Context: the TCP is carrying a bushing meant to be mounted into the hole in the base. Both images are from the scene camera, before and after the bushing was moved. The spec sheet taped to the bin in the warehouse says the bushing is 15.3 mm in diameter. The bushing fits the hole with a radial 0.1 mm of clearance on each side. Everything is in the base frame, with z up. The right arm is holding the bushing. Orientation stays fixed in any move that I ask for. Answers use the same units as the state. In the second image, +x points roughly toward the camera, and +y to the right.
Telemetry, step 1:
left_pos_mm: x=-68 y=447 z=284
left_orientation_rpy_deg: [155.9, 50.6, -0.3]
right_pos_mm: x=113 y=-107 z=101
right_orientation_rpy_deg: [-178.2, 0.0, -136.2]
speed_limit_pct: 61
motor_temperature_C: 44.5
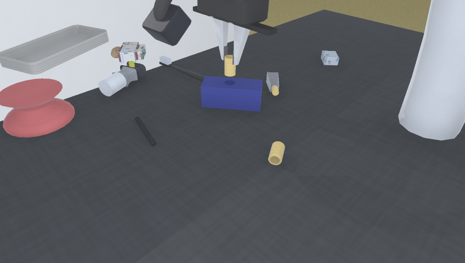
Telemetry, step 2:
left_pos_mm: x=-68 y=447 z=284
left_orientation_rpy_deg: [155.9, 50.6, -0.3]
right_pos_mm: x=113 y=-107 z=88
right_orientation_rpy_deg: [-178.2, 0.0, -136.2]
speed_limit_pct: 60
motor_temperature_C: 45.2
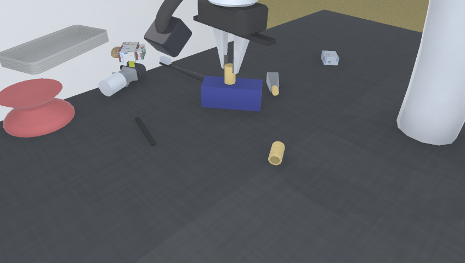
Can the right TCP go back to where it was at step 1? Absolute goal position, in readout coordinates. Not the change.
x=113 y=-107 z=101
